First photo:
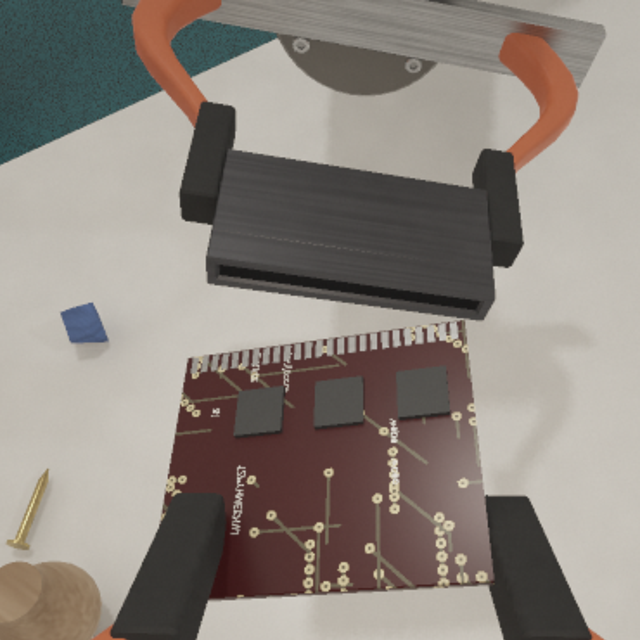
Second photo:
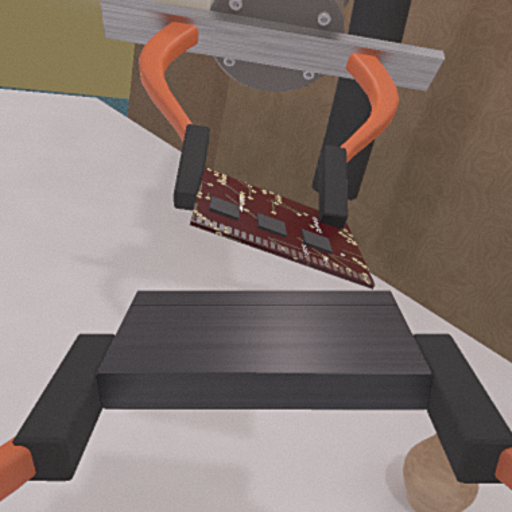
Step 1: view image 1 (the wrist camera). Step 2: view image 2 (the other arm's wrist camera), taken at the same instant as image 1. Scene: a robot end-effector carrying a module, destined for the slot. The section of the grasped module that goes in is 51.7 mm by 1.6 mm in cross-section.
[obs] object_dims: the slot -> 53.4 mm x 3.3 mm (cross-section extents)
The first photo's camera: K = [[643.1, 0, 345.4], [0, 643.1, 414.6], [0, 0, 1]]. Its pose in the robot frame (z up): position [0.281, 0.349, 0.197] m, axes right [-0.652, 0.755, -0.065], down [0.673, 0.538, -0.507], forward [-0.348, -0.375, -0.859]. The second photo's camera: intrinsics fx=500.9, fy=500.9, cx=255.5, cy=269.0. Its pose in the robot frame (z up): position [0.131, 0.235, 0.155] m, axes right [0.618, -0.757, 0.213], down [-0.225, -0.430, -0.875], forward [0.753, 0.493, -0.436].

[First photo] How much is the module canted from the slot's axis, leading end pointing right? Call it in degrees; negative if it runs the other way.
-2
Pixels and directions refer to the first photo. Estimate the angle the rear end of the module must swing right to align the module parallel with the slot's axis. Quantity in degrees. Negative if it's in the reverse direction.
-2
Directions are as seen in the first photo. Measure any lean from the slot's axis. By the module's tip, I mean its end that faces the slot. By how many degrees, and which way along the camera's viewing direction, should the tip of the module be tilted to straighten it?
3° toward the camera
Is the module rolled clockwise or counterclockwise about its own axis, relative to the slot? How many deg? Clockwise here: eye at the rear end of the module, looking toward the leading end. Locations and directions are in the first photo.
Counterclockwise, 22 deg
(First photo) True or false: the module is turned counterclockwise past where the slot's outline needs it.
True
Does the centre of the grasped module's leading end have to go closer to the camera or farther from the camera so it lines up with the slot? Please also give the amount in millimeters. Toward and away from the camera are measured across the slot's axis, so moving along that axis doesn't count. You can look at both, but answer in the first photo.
Farther, 6 mm
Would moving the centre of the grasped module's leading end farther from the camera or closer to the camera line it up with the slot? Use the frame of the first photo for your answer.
Farther
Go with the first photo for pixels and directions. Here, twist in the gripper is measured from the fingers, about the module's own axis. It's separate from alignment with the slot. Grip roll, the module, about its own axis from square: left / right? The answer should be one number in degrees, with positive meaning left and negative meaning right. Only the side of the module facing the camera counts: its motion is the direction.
+13
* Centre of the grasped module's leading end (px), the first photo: [321, 341]
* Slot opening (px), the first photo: [351, 290]
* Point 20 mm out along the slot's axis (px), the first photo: [347, 373]
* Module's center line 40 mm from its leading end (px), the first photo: [313, 553]
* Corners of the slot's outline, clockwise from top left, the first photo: [218, 266], [481, 303], [475, 312], [218, 277]
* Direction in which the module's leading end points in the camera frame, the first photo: [0.01, -0.85, 0.52]
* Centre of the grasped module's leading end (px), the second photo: [285, 256]
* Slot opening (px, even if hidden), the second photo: [263, 306]
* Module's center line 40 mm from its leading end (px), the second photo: [277, 202]
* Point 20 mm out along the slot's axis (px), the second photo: [263, 269]
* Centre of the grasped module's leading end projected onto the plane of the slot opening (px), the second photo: [288, 286]
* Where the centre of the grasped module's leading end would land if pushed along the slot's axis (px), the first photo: [326, 269]
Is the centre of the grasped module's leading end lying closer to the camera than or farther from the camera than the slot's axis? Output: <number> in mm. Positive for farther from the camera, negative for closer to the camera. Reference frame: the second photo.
-5
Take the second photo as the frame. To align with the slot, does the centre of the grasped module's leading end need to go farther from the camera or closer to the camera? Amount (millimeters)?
Farther, 5 mm
